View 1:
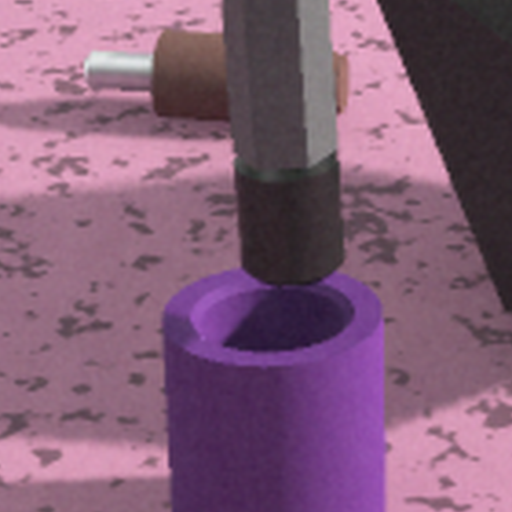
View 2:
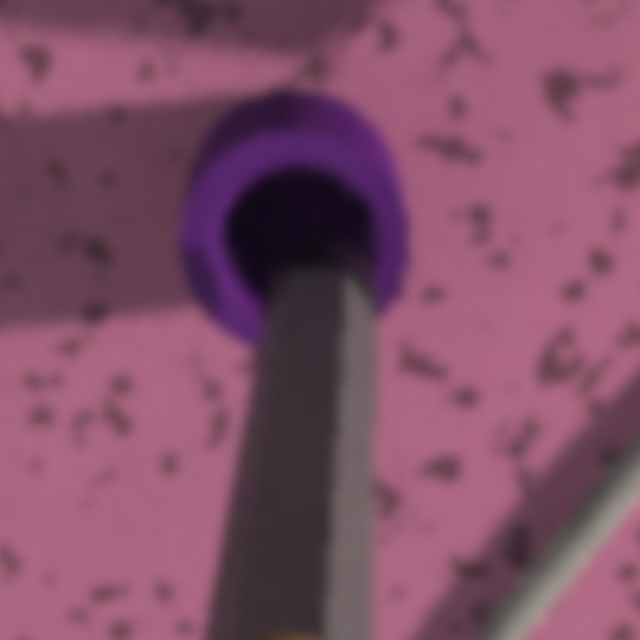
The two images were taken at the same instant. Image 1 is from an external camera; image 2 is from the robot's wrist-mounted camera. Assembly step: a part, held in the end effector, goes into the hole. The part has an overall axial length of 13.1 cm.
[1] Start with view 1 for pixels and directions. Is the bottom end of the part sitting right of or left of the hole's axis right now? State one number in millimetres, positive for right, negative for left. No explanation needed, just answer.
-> +2.3
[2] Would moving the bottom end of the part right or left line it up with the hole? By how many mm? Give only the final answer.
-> 2.3 mm left
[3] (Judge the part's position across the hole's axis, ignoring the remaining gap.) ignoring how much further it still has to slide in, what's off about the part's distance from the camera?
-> it's too close
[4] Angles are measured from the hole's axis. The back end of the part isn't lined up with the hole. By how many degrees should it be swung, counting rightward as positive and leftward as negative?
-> +2.0°
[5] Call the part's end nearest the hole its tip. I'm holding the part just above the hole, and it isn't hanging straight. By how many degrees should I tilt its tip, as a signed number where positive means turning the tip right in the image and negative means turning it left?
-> -2.0°
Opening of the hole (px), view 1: (272, 313)
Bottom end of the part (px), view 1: (293, 269)
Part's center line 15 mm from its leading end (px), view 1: (284, 132)
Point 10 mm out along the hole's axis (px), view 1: (269, 226)
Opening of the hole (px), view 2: (295, 244)
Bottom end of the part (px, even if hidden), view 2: (322, 290)
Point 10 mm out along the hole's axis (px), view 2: (295, 267)
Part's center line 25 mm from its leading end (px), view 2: (316, 352)
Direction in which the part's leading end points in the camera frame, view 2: [0.04, -0.30, 0.95]
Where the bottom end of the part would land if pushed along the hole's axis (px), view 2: (321, 275)
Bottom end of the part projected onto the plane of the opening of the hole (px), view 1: (295, 327)
